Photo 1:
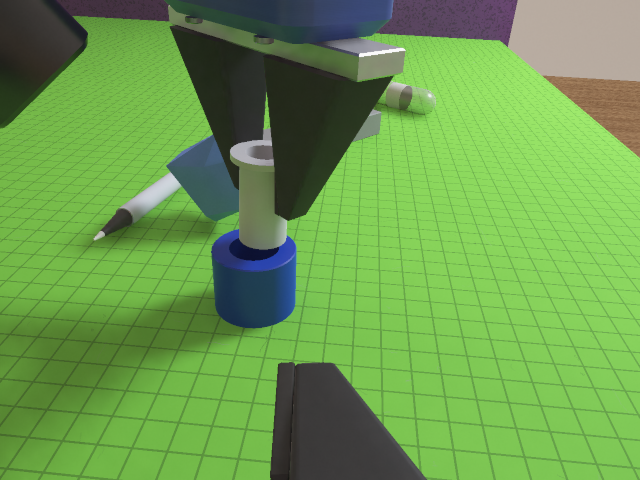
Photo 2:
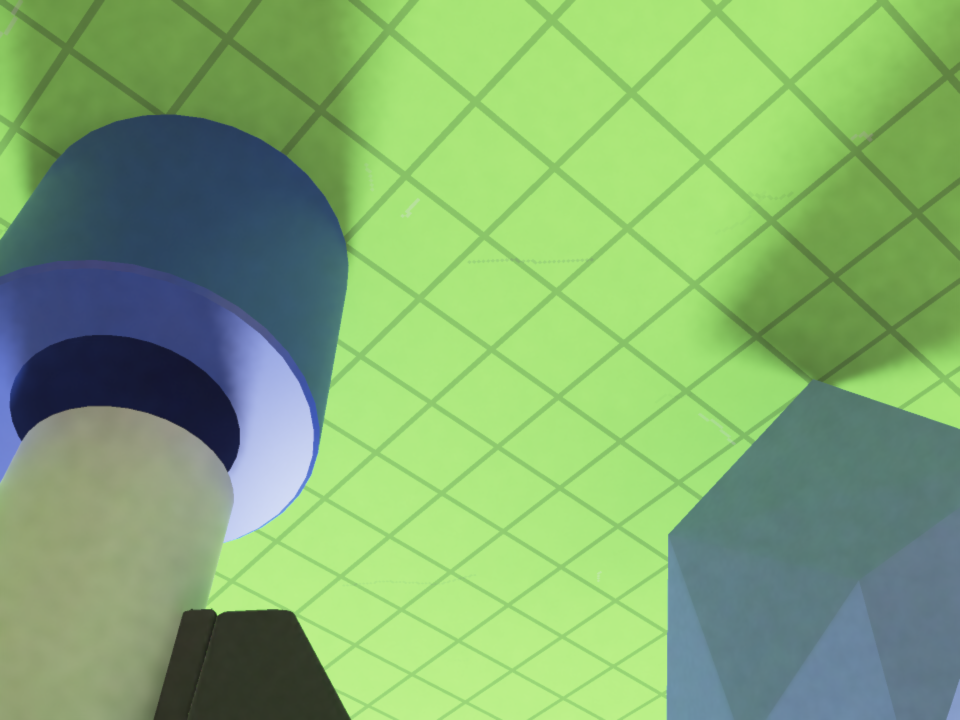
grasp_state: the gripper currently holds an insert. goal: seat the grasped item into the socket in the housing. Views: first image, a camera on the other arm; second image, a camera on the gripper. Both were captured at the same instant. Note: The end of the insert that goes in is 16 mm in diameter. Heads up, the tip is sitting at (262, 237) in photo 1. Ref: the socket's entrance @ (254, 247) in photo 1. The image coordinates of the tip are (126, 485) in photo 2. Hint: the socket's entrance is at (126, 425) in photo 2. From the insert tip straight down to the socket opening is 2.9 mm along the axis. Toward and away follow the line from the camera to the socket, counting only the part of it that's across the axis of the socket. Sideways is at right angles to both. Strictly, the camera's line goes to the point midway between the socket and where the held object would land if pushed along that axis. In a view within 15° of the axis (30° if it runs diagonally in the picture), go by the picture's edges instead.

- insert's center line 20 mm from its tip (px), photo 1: (264, 183)
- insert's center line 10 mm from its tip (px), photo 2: (85, 593)
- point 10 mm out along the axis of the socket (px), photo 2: (87, 523)
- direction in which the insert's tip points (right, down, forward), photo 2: [0.02, -0.64, 0.77]
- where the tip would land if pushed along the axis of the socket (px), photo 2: (136, 458)
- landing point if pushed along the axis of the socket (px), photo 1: (262, 244)

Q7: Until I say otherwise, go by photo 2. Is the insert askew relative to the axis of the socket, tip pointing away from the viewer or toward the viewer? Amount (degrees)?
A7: toward, 2°

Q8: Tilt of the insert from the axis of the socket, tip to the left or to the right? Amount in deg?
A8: 0°

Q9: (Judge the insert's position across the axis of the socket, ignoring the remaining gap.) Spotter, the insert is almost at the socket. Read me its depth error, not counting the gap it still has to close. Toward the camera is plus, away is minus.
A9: -3 mm

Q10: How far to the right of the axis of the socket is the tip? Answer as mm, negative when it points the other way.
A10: 2

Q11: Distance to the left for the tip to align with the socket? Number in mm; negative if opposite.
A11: 2
